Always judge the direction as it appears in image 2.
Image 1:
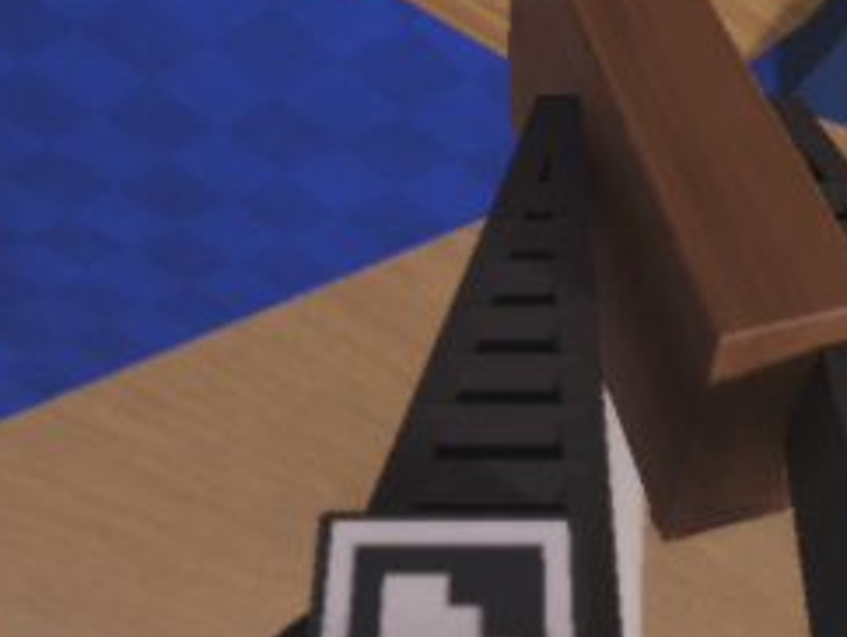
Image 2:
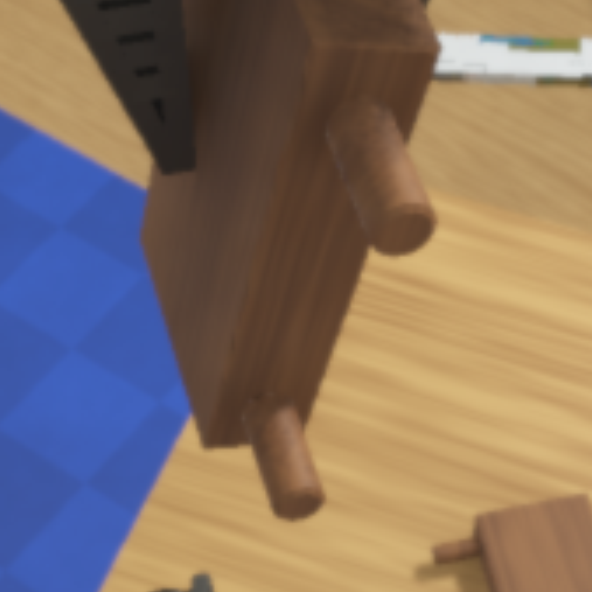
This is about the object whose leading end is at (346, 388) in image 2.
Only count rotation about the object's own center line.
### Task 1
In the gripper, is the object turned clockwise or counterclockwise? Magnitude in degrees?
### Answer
15° clockwise

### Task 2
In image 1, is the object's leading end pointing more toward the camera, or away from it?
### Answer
Away
